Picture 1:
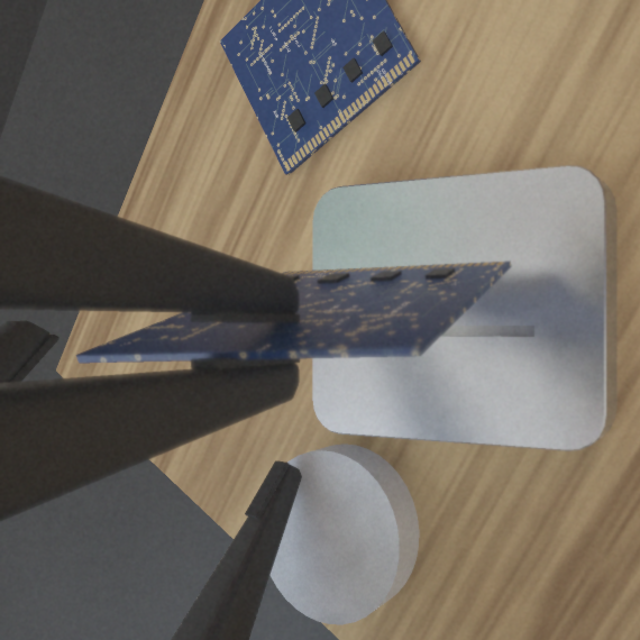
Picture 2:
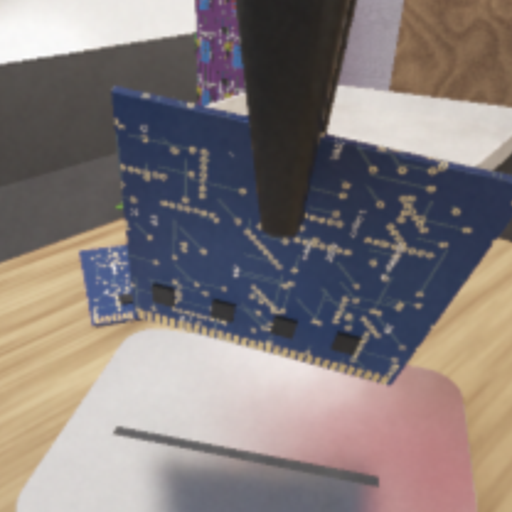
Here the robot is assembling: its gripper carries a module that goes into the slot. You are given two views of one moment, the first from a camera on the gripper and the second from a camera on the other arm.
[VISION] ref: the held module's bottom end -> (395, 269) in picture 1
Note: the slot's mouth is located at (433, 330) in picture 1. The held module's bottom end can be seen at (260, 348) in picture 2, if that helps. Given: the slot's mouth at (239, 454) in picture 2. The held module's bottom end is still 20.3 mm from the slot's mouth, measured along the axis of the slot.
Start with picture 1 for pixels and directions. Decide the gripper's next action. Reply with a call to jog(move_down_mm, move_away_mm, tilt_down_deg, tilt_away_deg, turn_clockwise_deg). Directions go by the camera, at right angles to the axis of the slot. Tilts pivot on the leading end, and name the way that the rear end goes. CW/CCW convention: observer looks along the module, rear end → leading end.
jog(16.8, -0.1, -18, 11, 0)

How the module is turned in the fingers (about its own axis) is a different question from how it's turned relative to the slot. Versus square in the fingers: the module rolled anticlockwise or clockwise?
anticlockwise
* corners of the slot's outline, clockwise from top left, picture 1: (344, 325), (534, 325), (534, 336), (344, 335)
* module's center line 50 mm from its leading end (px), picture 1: (280, 332)
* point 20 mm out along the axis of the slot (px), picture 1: (392, 331)
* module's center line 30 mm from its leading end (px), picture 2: (280, 269)
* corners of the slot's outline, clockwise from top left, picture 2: (116, 425), (379, 476), (378, 487), (111, 434)
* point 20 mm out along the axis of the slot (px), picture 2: (240, 393)
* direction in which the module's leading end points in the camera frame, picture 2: [-0.05, 0.52, 0.85]
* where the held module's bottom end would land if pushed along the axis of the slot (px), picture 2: (257, 409)
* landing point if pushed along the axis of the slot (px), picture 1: (436, 275)

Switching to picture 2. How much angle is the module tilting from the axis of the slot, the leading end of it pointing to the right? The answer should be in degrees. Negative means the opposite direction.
-5.9

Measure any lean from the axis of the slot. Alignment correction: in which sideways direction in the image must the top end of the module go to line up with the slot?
Left

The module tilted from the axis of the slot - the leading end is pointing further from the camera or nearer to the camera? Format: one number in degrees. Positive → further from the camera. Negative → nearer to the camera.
20.8

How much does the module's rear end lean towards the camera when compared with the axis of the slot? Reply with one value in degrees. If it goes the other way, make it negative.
20.8
